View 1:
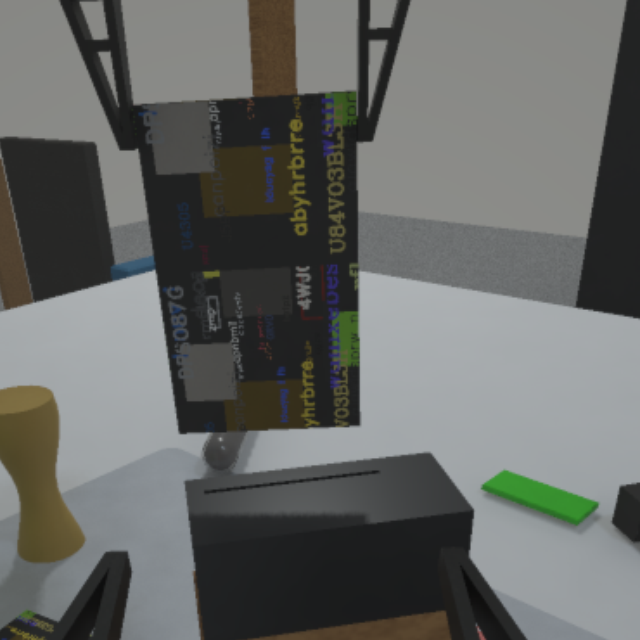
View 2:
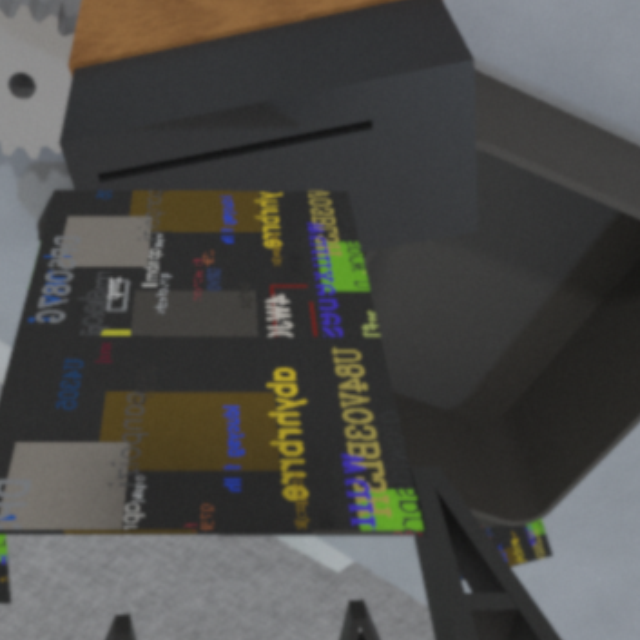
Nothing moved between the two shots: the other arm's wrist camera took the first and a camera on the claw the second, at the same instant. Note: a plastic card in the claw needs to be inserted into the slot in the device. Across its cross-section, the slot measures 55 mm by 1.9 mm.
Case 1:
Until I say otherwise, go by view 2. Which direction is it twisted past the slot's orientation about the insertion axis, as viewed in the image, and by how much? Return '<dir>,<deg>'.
clockwise,12

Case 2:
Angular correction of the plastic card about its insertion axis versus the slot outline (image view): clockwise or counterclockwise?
counterclockwise

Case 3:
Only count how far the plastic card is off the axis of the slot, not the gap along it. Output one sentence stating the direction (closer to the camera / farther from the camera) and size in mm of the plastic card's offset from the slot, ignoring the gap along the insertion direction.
The plastic card is 1 mm closer to the camera.

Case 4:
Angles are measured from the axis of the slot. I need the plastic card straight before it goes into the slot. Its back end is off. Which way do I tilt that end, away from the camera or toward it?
Away from the camera.

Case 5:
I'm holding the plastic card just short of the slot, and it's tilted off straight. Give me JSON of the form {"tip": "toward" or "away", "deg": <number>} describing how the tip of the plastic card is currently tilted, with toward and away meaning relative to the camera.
{"tip": "away", "deg": 2}

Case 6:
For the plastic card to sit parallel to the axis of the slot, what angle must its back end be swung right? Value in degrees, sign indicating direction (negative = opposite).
1
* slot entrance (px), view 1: [293, 481]
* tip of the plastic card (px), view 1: [269, 429]
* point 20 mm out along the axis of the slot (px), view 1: [291, 422]
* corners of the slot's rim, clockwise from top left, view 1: [205, 490], [377, 470], [379, 473], [205, 493]
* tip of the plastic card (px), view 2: [200, 192]
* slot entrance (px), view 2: [233, 151]
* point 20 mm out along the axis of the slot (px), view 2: [237, 203]
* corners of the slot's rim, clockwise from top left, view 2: [99, 173], [369, 120], [370, 129], [102, 182]
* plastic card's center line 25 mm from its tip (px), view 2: [199, 263]
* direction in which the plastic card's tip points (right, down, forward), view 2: [0.01, -0.65, 0.76]
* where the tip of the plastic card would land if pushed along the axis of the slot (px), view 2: [199, 148]
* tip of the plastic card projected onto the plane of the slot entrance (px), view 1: [272, 480]
